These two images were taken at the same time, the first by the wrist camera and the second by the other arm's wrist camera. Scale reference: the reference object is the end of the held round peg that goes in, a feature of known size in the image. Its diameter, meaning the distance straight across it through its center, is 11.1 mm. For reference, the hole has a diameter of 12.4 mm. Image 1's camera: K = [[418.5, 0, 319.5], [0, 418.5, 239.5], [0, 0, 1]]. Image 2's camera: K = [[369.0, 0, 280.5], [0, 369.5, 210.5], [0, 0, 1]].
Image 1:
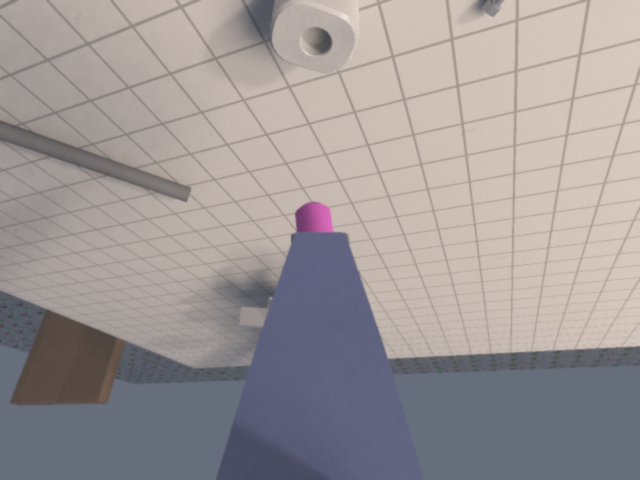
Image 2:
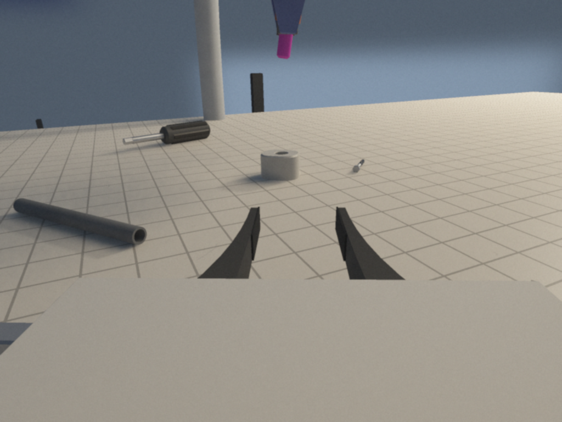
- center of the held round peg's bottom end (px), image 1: (312, 208)
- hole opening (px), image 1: (315, 42)
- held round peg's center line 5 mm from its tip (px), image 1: (313, 221)
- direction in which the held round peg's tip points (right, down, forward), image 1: [-0.11, -0.87, 0.48]
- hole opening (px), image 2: (281, 152)
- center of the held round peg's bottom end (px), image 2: (282, 58)
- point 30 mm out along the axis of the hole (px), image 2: (280, 119)
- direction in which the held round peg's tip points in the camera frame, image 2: [-0.13, 0.92, 0.38]
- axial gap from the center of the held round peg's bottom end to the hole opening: 79.6 mm
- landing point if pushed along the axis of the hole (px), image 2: (284, 153)
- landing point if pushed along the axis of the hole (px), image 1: (323, 47)
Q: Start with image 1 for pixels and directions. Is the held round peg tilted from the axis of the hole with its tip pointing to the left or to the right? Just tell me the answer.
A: left
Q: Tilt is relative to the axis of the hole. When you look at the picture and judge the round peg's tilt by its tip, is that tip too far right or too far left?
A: The tip is too far left.
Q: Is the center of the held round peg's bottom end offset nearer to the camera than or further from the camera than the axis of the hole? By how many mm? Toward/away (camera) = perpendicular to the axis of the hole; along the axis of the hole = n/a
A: 2.0 mm further
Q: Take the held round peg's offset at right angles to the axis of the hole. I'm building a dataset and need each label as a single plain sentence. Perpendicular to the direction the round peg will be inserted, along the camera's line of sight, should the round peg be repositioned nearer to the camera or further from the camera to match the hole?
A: It should be repositioned nearer to the camera.
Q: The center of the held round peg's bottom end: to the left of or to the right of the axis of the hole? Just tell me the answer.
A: right
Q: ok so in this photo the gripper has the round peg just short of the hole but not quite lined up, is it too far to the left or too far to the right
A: too far to the right
